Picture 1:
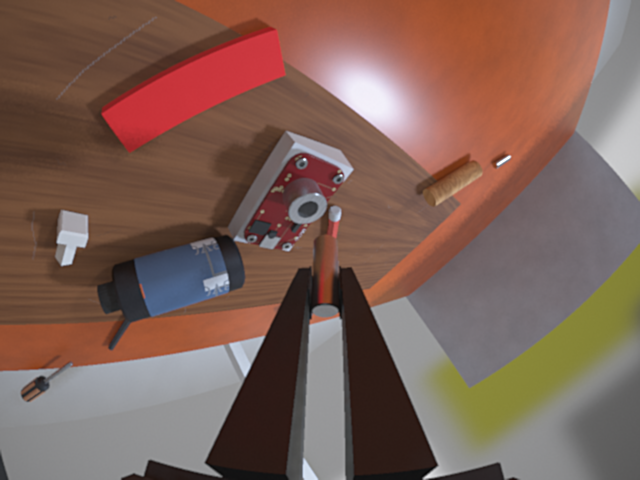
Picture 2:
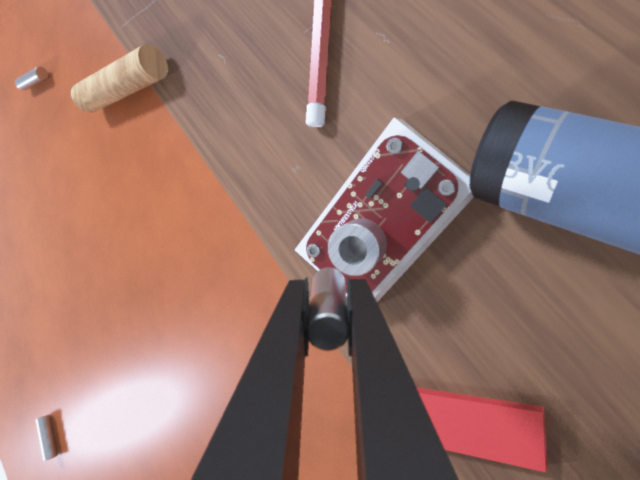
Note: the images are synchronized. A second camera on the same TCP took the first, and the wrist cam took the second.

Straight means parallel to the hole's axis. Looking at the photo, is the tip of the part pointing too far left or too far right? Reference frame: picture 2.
It's pointing too far left.

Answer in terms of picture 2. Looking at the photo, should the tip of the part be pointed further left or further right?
It should be pointed further right.

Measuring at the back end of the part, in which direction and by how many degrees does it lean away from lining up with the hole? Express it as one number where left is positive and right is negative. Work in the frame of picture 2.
-19.8°

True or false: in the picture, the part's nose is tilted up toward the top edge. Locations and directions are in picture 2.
True

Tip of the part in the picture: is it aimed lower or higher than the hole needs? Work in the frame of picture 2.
higher

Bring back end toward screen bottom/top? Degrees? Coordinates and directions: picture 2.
Toward screen top, 3.2°

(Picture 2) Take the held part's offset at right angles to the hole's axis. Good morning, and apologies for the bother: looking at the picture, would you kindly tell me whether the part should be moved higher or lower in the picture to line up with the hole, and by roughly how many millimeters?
Higher, by 5 mm

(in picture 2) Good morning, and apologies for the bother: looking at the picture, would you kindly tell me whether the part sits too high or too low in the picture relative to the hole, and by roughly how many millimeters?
Too low, by 5 mm
